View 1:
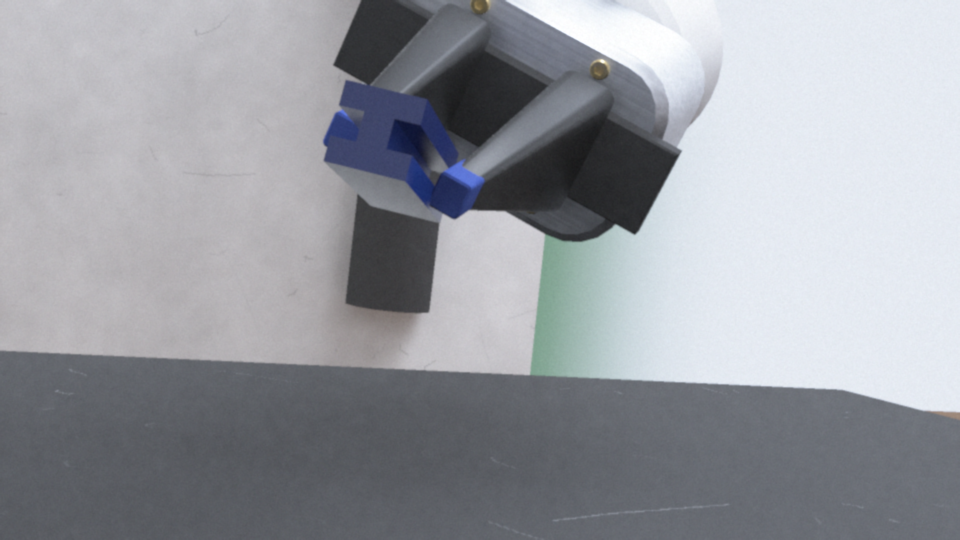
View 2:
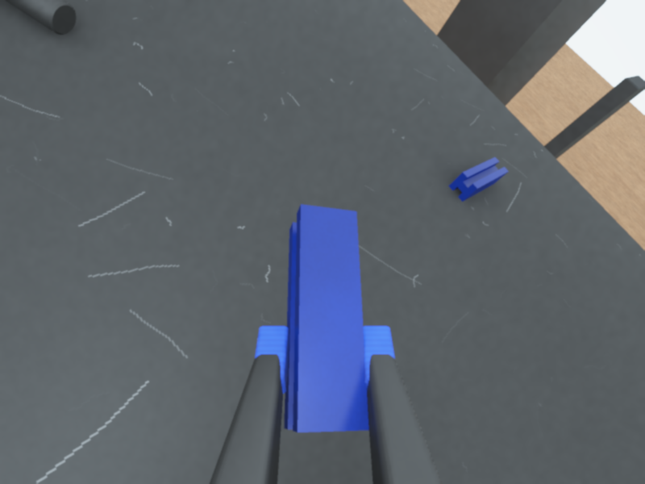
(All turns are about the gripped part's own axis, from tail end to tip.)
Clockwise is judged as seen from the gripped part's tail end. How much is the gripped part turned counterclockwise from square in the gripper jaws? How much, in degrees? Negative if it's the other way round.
-16

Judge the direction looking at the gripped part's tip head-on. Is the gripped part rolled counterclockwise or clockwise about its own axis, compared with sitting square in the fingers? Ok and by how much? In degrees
counterclockwise, 16 deg
